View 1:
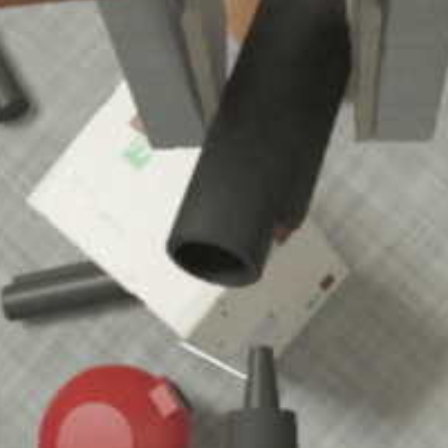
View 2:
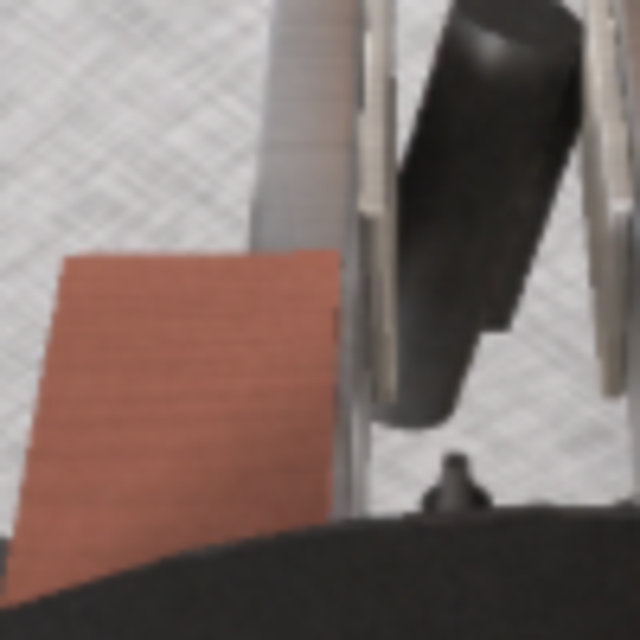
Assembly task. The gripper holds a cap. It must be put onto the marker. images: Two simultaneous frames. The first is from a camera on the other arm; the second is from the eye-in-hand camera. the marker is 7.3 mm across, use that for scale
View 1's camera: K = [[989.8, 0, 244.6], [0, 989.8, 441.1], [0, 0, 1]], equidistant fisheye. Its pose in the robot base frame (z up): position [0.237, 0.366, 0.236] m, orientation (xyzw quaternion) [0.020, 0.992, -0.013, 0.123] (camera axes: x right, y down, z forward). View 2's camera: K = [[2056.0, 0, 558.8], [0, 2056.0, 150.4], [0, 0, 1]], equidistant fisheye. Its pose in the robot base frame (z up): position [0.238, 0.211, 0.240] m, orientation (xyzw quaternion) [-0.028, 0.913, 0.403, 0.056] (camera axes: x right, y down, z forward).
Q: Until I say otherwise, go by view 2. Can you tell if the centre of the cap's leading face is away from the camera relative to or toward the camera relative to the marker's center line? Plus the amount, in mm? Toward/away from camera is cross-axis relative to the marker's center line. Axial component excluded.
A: 0.2 mm toward
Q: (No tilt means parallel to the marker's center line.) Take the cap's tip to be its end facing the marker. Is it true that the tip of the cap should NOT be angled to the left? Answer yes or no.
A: yes
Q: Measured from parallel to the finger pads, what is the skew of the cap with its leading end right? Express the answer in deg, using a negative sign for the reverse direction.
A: -16
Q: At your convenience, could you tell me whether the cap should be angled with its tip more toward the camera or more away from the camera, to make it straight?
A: Away
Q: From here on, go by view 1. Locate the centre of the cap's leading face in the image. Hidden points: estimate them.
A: [212, 263]
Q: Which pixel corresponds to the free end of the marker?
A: [261, 348]
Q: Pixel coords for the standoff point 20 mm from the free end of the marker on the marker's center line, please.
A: [259, 156]
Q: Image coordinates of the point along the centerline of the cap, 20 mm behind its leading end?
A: [268, 104]
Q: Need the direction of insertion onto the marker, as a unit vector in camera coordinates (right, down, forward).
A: [0.00, 0.99, -0.16]
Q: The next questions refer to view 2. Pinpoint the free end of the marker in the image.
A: [455, 459]
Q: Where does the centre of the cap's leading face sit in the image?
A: [396, 393]
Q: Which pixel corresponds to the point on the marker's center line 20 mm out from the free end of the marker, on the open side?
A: [452, 287]
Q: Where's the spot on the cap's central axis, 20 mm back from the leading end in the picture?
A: [461, 189]
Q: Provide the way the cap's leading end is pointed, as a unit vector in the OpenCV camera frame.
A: [-0.29, 0.83, 0.47]
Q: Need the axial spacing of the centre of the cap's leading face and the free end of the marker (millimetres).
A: 8.5
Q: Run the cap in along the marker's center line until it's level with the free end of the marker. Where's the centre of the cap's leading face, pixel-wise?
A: [400, 463]
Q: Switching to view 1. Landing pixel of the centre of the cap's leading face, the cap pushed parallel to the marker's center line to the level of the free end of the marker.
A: [211, 348]
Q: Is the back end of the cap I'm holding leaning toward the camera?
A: No.
